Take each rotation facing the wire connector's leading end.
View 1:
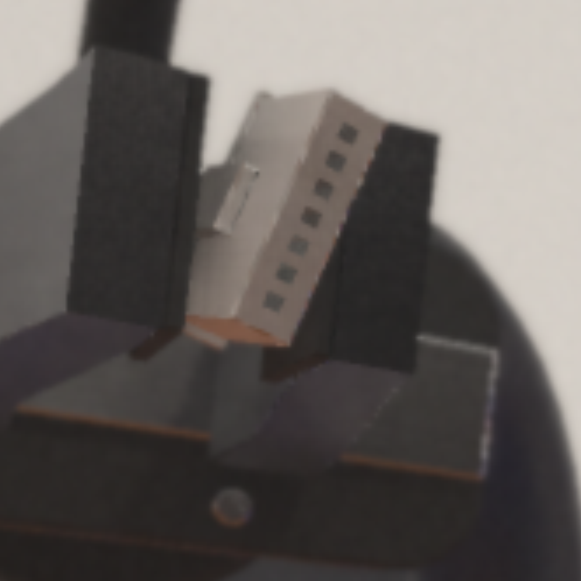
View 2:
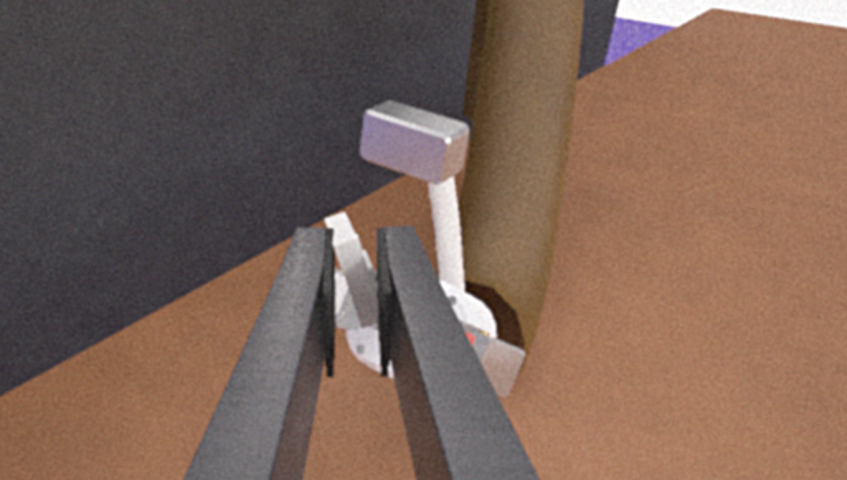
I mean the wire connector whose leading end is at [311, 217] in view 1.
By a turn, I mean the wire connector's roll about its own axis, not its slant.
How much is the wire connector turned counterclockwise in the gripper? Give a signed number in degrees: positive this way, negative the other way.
-16

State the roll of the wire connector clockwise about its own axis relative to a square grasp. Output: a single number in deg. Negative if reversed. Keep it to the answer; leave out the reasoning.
16
